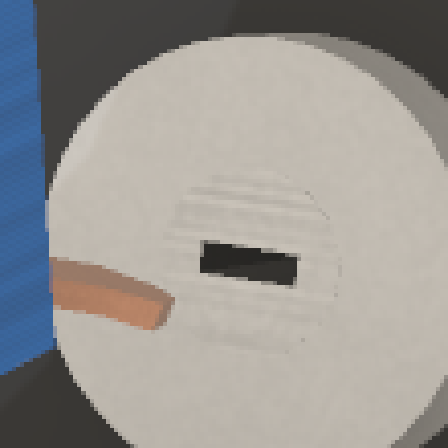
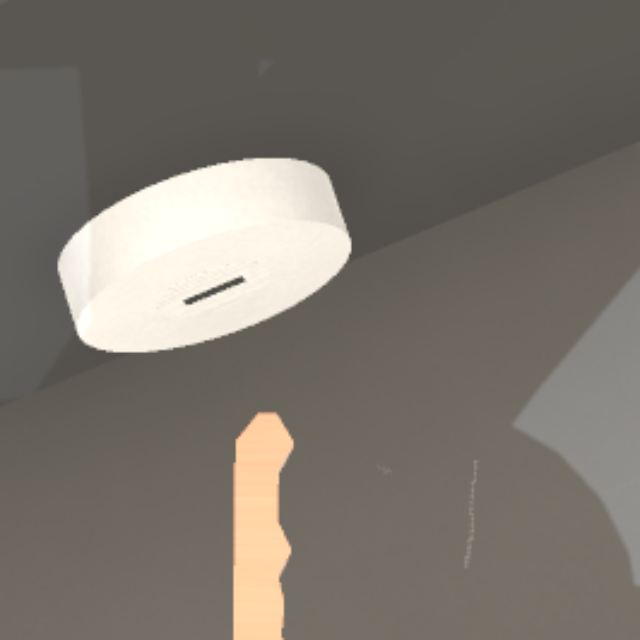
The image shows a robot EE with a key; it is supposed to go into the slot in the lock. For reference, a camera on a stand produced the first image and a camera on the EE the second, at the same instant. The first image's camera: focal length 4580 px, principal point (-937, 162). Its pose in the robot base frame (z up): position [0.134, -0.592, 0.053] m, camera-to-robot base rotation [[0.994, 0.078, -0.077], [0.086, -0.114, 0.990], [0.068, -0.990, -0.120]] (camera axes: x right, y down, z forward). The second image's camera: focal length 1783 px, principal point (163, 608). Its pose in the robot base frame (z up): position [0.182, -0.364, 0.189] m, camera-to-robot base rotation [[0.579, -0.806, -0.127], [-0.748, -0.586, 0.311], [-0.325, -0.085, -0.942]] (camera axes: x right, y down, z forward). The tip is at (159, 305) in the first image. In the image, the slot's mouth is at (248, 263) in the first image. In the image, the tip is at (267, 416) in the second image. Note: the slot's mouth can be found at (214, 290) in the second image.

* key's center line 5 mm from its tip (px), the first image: (106, 296)
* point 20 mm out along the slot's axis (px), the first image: (108, 285)
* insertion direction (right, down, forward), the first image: [0.63, -0.05, 0.77]
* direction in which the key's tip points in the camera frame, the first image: [0.80, 0.13, 0.58]
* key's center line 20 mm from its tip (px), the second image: (265, 604)
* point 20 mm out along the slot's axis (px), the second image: (272, 468)
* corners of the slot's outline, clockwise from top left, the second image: (181, 300), (241, 275), (246, 280), (188, 305)
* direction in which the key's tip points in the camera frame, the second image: [0.02, -0.97, 0.23]
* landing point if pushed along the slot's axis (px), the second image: (226, 291)
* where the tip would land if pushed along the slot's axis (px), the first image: (258, 288)

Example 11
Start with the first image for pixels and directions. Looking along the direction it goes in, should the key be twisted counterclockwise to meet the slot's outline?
Yes.

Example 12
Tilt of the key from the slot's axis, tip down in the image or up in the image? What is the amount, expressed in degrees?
down, 13°

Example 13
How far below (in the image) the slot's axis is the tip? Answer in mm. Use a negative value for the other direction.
+2

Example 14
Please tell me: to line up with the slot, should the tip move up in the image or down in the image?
up

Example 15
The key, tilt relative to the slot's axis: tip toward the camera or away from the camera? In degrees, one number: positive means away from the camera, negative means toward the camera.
-13
